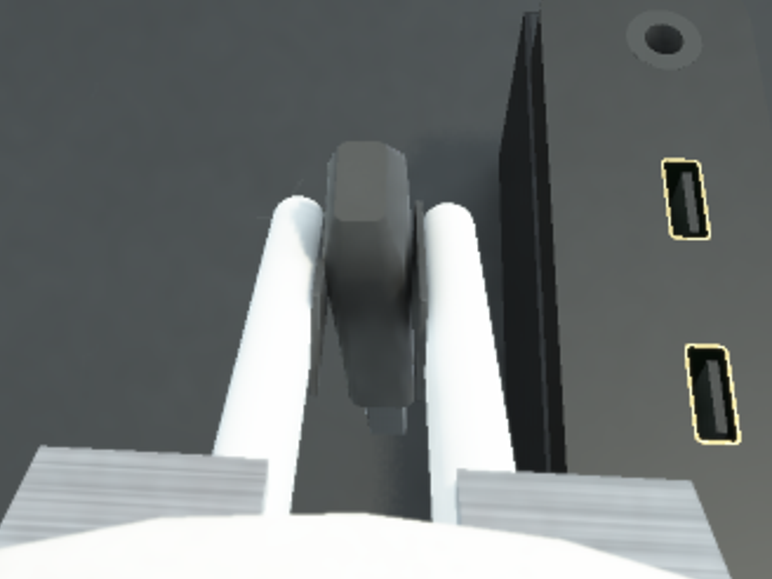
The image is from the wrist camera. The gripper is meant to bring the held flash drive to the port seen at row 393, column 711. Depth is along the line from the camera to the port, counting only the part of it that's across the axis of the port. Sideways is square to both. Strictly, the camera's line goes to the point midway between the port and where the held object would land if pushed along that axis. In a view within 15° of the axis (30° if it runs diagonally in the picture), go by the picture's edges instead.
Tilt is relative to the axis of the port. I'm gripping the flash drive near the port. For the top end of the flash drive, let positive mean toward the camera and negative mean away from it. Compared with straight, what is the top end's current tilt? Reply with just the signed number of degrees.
2.6
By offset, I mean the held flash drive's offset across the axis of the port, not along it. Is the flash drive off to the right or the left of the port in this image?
The left
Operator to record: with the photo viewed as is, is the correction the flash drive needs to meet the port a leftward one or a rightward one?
Rightward
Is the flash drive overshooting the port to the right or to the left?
left
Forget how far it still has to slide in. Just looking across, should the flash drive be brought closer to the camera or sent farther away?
farther away
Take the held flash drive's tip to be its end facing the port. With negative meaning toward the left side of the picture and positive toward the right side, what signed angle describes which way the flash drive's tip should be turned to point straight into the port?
-4.1°
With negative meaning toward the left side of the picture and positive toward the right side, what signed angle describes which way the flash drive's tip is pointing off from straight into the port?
+4.1°
